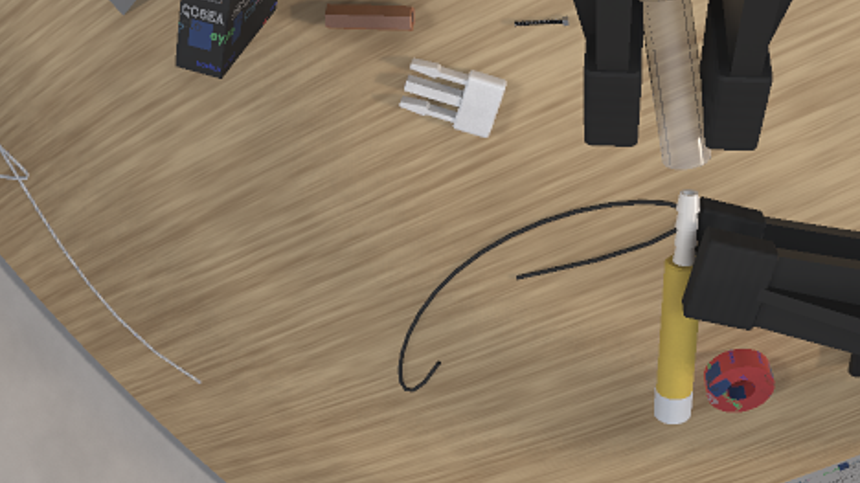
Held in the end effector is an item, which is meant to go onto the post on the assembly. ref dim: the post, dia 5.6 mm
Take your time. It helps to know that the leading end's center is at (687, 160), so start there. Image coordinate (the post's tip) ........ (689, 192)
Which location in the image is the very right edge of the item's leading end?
(711, 157)
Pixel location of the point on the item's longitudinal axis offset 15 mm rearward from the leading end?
(675, 77)
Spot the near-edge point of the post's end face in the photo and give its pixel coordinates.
(689, 196)
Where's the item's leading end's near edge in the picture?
(686, 170)
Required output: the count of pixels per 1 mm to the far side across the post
1.6
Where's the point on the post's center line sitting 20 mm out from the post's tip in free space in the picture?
(694, 111)
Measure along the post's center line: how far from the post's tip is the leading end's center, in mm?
25 mm
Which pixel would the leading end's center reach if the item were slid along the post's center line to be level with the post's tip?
(678, 287)
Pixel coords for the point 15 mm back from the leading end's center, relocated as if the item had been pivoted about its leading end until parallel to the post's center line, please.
(692, 75)
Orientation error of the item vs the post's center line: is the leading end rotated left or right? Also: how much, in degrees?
10° right
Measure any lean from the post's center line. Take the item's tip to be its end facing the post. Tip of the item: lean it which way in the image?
Left
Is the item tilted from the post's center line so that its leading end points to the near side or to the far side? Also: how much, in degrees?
3° to the far side
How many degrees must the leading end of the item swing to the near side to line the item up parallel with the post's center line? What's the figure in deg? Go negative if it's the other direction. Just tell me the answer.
3
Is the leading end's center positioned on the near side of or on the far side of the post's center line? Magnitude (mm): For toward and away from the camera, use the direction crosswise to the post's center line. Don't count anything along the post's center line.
47 mm to the near side
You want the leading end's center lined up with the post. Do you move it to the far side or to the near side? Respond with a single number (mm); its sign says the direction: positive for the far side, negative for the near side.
47
